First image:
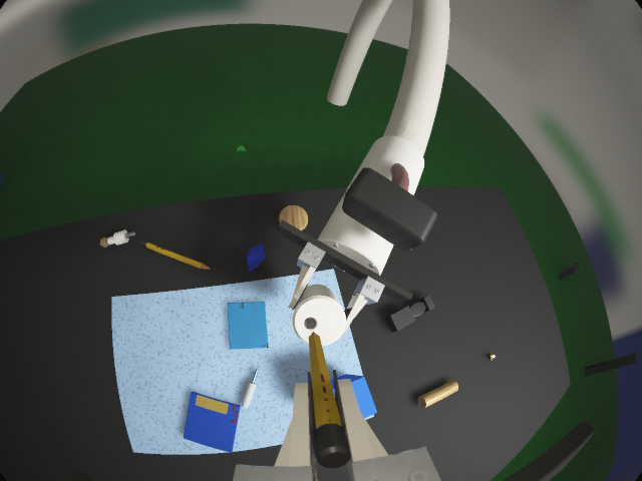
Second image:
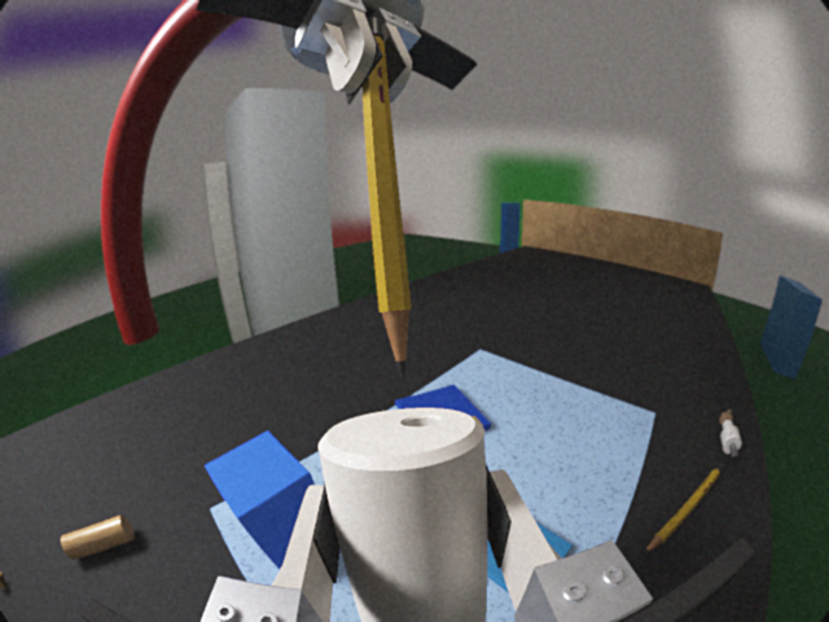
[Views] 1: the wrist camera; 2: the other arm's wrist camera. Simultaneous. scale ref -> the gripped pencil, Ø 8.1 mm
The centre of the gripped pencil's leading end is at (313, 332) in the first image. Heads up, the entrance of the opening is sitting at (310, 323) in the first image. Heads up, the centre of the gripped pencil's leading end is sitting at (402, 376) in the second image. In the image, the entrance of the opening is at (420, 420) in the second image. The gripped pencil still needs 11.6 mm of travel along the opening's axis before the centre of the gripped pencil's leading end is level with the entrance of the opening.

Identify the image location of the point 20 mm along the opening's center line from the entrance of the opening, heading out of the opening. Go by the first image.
(309, 331)
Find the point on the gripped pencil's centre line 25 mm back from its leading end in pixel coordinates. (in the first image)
(314, 343)
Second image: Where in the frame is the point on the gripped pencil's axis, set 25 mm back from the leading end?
(392, 278)
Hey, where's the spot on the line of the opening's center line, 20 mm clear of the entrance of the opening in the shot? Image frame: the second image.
(413, 342)
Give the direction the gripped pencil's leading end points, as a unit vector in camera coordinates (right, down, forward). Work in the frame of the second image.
[0.11, 0.99, -0.01]
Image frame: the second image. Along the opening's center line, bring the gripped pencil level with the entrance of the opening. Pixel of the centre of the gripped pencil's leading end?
(407, 420)
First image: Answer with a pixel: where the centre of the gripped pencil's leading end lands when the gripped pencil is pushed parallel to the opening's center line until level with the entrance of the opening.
(313, 327)
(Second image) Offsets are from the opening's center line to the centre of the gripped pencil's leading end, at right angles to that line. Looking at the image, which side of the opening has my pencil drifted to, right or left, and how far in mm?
Left, 3.5 mm
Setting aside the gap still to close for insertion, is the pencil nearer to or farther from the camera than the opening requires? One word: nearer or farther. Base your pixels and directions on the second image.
farther
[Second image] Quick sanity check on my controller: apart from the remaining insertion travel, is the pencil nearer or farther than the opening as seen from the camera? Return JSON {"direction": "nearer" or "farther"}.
{"direction": "farther"}
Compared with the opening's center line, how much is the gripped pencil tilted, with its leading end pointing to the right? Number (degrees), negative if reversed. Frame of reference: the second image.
0.7
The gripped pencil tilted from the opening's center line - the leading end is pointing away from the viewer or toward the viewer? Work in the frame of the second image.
Away
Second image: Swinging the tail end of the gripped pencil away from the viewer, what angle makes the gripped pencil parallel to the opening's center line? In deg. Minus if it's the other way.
2.3
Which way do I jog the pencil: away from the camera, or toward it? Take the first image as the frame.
toward
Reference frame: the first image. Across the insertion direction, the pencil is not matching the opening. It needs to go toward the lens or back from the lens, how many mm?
Toward the lens, 3.1 mm.
